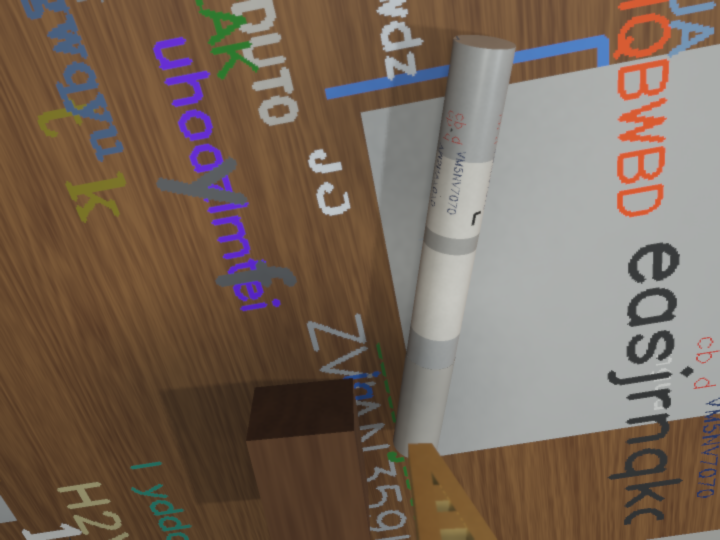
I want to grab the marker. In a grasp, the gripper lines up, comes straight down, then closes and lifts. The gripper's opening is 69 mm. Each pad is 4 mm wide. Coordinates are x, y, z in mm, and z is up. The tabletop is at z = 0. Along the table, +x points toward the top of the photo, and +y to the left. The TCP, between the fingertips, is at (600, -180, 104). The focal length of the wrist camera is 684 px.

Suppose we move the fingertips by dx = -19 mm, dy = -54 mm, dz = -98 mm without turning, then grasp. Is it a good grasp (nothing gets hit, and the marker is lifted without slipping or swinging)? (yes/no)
yes
